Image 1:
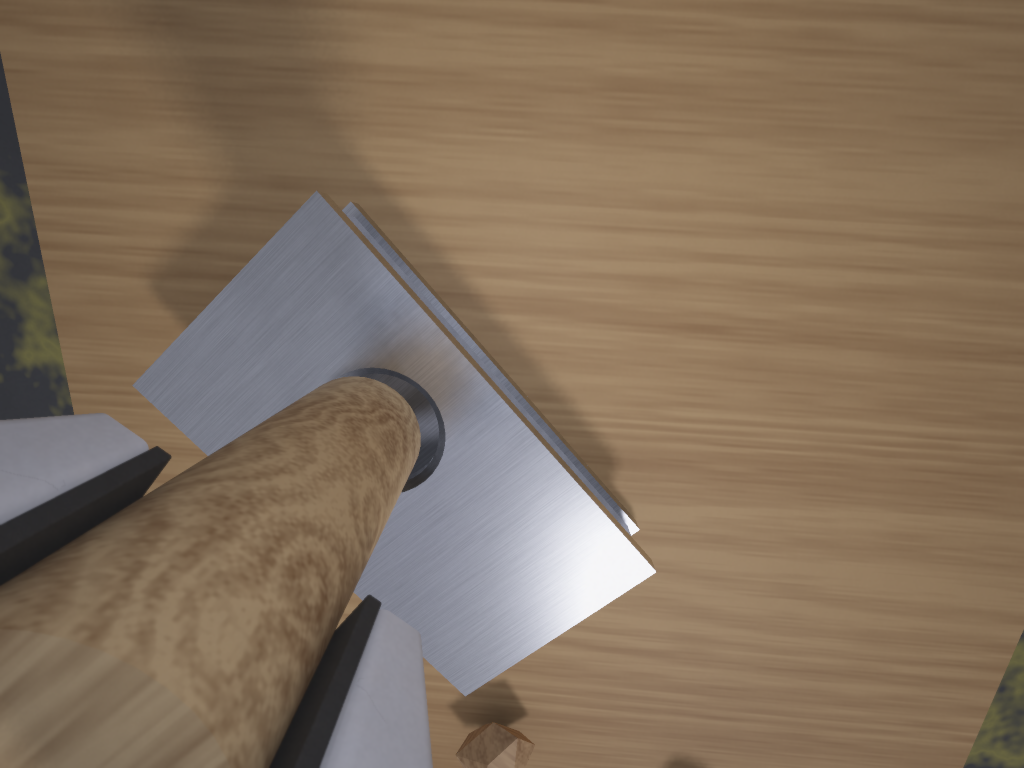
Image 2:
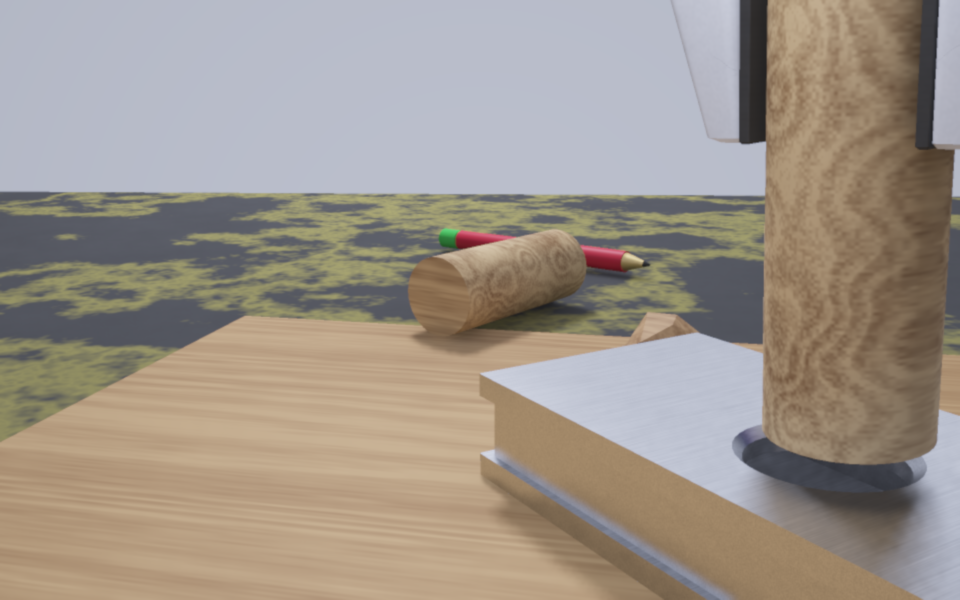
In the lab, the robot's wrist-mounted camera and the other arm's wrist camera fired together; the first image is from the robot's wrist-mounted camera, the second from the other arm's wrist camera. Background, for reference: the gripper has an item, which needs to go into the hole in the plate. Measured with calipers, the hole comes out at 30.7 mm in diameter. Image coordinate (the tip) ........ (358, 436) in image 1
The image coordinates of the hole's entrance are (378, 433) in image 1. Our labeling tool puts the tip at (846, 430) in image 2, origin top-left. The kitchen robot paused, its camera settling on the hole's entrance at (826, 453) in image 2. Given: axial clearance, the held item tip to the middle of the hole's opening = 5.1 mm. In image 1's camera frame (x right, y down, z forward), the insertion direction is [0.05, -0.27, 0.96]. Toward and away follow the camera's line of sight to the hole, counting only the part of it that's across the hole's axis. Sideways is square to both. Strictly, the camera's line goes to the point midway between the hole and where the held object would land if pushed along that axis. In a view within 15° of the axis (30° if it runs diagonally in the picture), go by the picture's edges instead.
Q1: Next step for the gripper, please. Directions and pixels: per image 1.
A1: Swing the item's rear end 3 degrees left, pivoting on its tip. Shift the item 3.1 mm right and 1.1 mm toward the bottom of the picture. Then guide it straight in.
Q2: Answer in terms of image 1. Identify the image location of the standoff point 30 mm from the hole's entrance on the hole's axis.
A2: (329, 489)
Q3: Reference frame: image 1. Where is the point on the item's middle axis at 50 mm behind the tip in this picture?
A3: (248, 560)
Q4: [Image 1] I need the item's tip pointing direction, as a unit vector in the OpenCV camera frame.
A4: [0.00, -0.25, 0.97]
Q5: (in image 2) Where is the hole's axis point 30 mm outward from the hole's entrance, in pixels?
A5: (838, 299)
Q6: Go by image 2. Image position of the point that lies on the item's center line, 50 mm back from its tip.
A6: (856, 161)
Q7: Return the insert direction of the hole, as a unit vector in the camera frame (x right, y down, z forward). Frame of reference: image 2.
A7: [0.01, 0.97, 0.23]
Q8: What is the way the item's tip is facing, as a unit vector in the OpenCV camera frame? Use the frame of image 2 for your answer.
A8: [0.06, 0.97, 0.24]
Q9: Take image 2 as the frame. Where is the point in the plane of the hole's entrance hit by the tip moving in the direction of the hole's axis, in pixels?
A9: (844, 456)
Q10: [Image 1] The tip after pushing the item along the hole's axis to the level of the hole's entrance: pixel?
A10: (365, 429)
